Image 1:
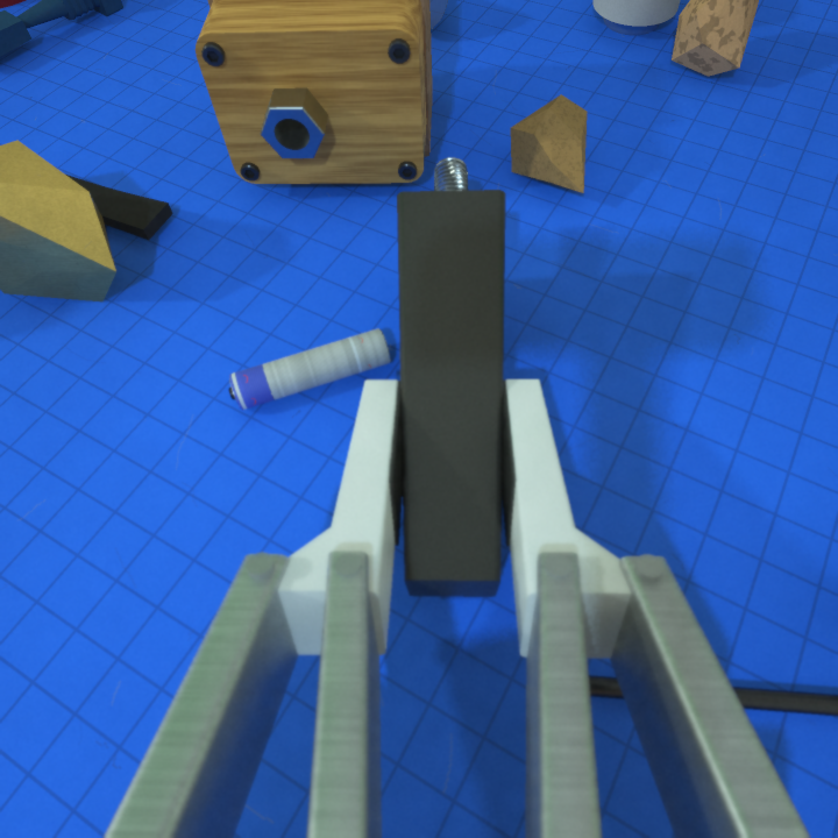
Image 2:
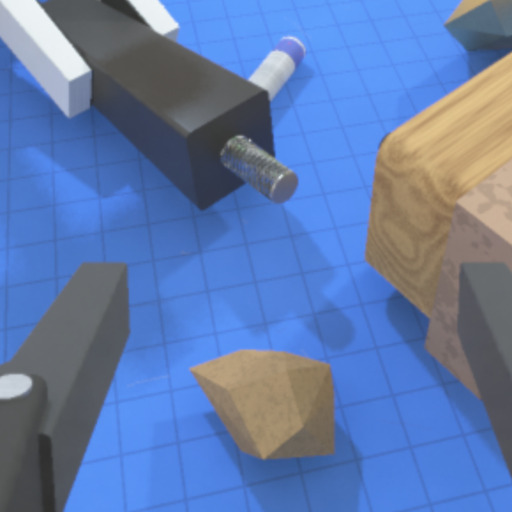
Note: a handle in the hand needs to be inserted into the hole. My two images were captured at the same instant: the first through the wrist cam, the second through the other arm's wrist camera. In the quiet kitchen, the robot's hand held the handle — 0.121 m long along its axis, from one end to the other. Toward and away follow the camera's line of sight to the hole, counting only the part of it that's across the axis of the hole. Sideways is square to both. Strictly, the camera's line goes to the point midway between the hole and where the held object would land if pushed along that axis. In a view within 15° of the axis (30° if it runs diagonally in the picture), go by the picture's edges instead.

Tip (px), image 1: (451, 169)
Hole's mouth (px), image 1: (292, 134)
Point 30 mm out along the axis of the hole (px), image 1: (276, 201)
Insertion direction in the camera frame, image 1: [0.04, -0.85, 0.52]
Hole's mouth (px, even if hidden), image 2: (442, 119)
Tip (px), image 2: (285, 188)
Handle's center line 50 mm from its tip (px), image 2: (175, 107)
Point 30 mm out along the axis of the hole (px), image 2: (367, 65)
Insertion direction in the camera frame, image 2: [0.66, 0.50, -0.56]
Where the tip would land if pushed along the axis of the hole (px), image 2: (315, 215)
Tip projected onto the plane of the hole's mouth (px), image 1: (451, 144)

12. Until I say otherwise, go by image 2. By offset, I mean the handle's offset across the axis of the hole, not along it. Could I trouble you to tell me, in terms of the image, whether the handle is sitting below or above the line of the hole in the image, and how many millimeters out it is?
Below, 41.3 mm

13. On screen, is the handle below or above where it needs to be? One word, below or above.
below

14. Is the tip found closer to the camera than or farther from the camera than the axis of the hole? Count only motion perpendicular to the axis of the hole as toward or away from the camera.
Closer

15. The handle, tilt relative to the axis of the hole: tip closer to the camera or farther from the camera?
Closer

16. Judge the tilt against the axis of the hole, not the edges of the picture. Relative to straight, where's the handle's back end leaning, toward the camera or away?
It's leaning away from the camera.

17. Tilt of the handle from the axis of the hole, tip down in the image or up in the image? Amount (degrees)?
Up, 5.0°

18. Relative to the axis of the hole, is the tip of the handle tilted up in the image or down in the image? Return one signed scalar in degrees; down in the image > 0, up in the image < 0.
-5.0

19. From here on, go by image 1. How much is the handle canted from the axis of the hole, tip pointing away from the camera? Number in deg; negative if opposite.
-6.8
